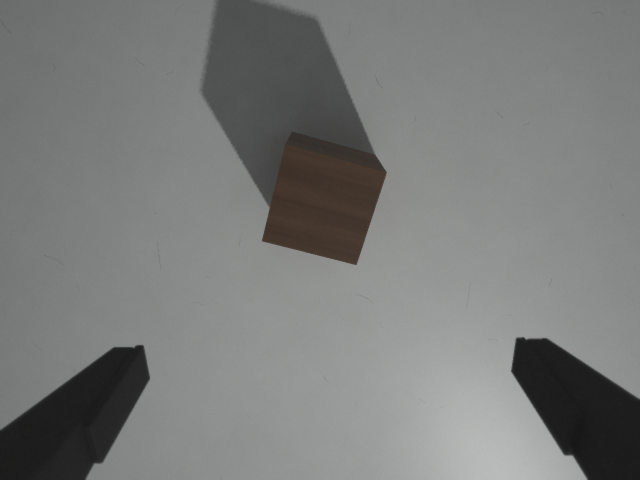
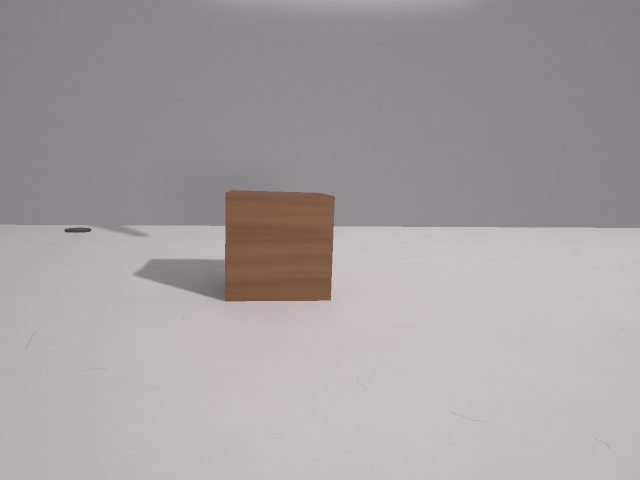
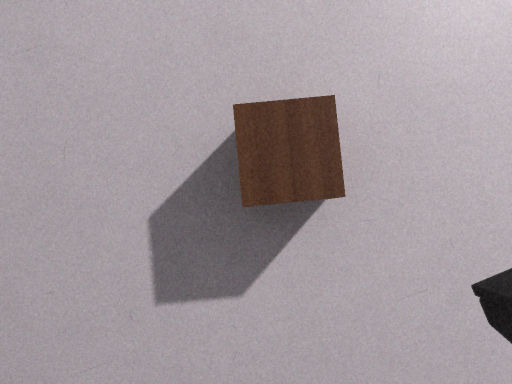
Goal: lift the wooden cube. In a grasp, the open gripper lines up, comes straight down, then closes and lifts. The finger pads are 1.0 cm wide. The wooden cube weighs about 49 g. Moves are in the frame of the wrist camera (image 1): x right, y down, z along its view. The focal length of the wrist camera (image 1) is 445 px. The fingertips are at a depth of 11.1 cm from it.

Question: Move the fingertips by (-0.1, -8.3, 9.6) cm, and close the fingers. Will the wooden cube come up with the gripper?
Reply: No.
